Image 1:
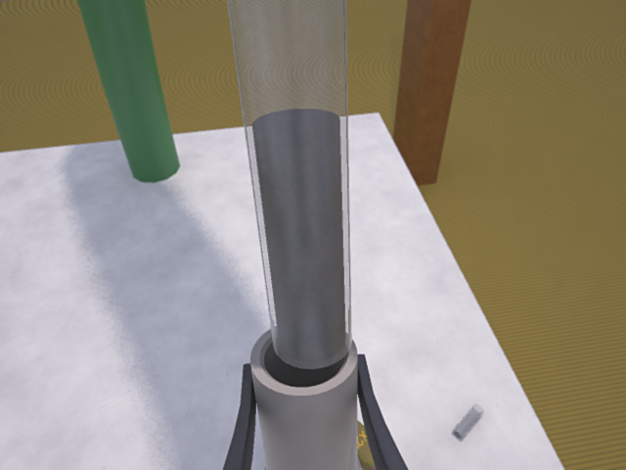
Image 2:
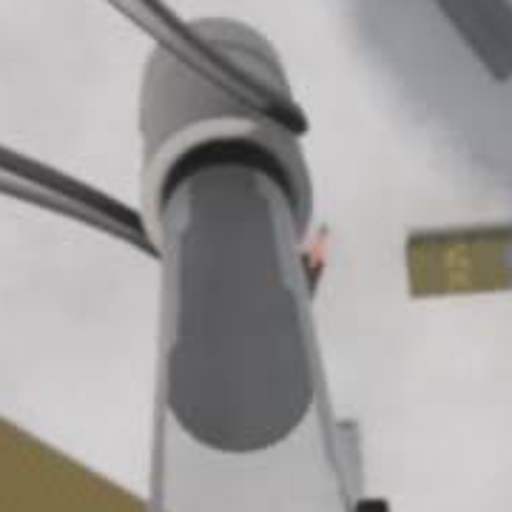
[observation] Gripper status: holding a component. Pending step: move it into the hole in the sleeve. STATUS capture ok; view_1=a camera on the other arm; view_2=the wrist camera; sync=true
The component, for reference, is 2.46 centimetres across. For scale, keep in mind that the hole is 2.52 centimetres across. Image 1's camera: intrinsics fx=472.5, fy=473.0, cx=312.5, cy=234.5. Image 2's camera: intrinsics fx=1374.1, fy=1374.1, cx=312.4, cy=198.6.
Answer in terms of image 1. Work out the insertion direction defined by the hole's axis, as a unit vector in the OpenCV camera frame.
[0.05, 0.87, 0.49]
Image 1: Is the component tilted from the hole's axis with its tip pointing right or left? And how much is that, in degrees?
Right, 1°
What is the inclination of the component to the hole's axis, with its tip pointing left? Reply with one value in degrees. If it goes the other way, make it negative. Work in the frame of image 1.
-1
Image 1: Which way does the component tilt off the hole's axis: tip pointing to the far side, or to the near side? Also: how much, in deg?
Far side, 1°
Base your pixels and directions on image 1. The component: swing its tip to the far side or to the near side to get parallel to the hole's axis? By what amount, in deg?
Near side, 1°
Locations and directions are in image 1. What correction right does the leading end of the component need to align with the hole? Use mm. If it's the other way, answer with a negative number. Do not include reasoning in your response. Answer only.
-3.0
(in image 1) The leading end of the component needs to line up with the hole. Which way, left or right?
Left
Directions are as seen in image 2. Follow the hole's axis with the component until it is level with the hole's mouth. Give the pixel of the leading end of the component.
(227, 219)
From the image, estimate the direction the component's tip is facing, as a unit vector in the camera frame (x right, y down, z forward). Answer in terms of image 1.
[0.06, 0.86, 0.51]
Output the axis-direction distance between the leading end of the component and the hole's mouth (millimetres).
2.8 mm
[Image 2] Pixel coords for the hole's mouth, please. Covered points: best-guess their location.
(227, 201)
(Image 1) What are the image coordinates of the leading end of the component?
(312, 341)
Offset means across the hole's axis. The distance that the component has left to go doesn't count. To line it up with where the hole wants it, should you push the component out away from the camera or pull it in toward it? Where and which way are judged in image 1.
Pull in
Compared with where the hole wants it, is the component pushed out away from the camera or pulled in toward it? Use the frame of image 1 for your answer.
Pushed out
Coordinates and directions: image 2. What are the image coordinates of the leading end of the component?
(227, 224)
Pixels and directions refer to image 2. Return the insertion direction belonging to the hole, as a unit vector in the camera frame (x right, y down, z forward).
[-0.10, -0.34, 0.94]
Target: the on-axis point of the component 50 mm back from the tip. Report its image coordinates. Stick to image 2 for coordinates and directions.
(236, 330)
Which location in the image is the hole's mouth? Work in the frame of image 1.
(303, 353)
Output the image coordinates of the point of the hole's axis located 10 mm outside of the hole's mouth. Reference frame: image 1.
(302, 328)
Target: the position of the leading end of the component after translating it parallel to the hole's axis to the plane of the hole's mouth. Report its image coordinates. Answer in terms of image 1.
(313, 348)
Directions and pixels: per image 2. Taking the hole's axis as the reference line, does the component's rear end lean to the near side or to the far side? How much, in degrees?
Near side, 1°
